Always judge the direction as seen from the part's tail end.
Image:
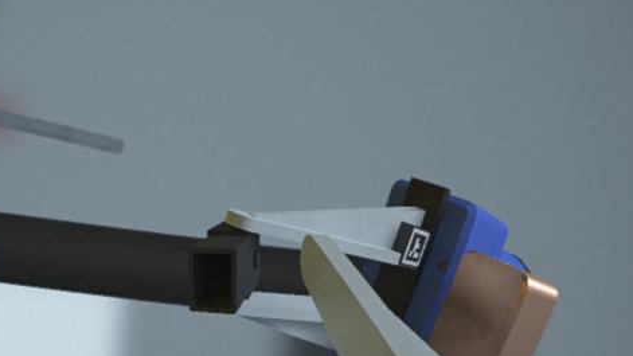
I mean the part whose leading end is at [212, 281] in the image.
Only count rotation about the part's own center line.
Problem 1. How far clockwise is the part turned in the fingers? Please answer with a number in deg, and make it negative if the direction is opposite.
18
